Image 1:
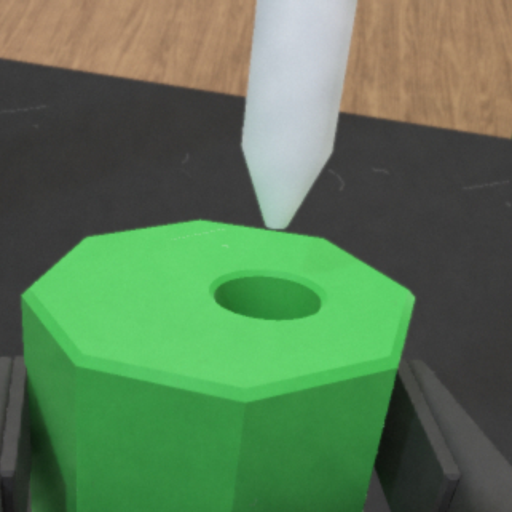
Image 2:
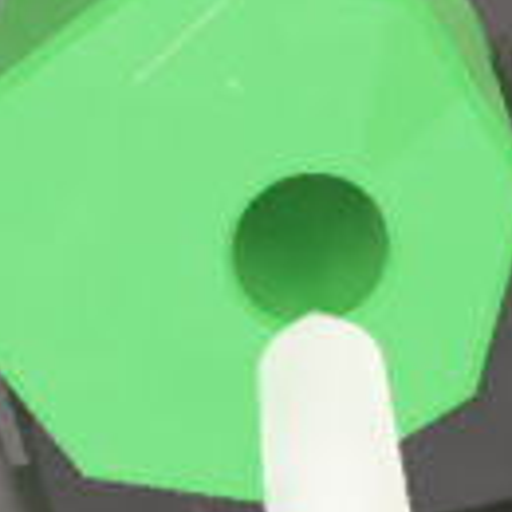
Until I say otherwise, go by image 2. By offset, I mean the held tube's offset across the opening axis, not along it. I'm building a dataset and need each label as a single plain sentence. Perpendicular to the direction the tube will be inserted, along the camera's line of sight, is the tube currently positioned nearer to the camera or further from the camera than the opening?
It is positioned further from the camera.
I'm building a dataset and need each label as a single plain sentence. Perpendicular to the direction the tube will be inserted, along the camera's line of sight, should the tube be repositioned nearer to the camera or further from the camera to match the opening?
It should be repositioned nearer to the camera.
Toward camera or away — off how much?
1.7 mm away from the camera.
